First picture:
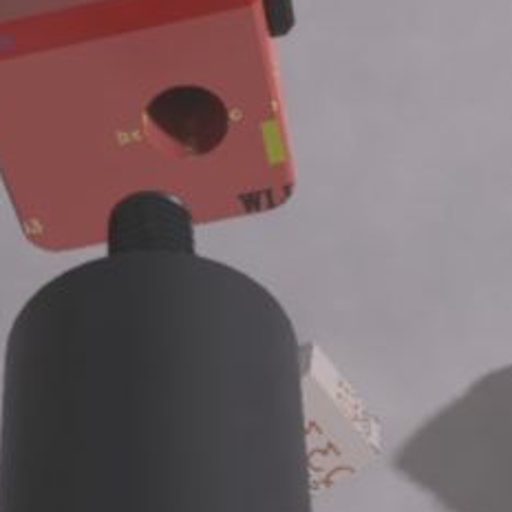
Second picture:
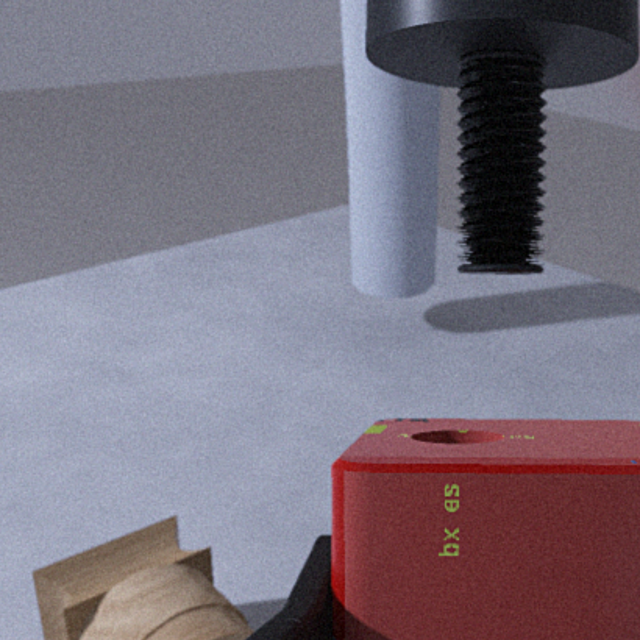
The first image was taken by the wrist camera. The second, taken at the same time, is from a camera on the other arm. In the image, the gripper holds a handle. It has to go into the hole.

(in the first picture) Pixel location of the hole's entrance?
[186, 122]
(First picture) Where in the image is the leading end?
[150, 223]
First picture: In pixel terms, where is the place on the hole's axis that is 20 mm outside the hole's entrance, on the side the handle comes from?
[191, 224]
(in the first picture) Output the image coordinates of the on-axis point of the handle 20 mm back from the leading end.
[152, 345]
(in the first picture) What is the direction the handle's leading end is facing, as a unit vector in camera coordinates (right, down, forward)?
[-0.03, -0.70, 0.71]
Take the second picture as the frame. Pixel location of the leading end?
[500, 273]
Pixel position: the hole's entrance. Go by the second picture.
[457, 436]
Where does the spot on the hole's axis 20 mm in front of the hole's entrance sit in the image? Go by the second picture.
[458, 255]
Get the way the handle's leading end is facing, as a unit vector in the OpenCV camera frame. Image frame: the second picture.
[-0.01, 1.00, 0.08]
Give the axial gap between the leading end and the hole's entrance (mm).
18
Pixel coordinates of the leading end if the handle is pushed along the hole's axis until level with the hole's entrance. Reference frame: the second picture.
[499, 436]
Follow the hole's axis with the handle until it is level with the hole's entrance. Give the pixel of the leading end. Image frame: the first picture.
[149, 131]
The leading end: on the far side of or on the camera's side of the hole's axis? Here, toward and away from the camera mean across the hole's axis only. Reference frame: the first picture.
far side
